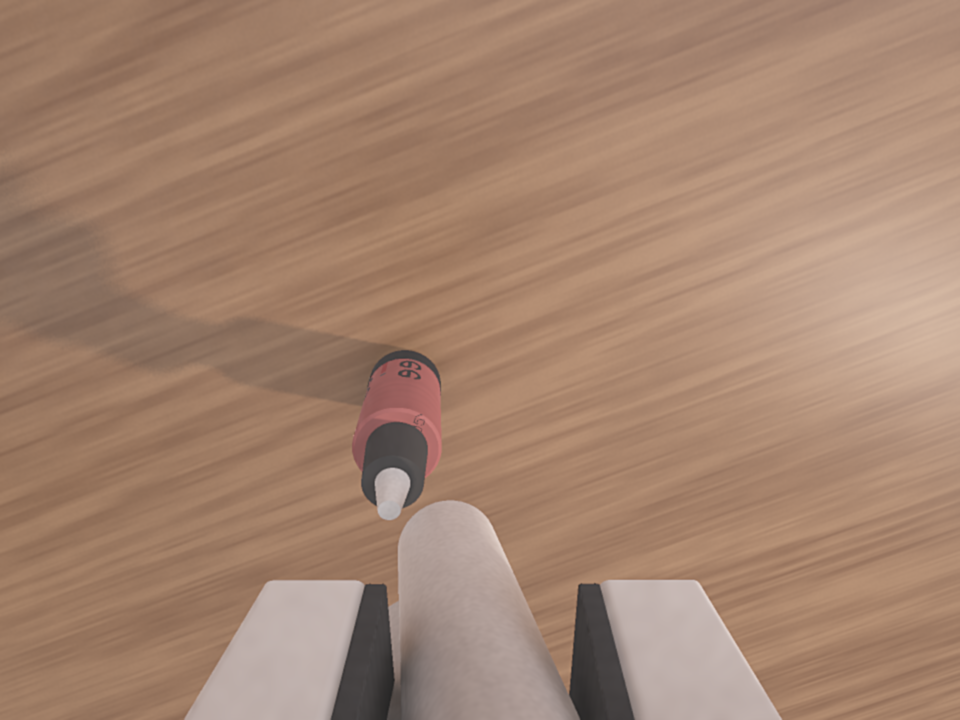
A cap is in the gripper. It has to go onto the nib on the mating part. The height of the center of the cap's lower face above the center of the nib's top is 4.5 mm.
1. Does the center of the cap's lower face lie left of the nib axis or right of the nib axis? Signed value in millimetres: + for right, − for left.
9.5

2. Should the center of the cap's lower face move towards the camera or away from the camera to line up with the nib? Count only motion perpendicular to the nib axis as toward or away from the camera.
towards

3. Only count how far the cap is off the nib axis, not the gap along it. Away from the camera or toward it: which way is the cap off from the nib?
away

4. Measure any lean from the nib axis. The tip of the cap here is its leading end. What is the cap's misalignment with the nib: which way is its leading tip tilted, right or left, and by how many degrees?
Left, 4 degrees

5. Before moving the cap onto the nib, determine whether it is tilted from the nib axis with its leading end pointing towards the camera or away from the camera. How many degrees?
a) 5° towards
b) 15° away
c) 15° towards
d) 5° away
b

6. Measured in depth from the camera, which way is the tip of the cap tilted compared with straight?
Away from the camera

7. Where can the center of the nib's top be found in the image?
(389, 510)

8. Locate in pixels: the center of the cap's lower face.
(447, 547)

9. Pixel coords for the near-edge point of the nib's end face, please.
(389, 500)

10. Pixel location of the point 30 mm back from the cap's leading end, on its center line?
(475, 671)

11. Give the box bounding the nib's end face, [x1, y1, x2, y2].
[377, 500, 400, 519]

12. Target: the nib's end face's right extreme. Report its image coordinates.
(400, 510)

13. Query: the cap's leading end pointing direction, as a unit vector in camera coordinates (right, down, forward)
[-0.16, -0.08, 0.98]

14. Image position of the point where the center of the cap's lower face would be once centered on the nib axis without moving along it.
(386, 528)

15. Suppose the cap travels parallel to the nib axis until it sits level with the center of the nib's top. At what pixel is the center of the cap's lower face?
(446, 529)
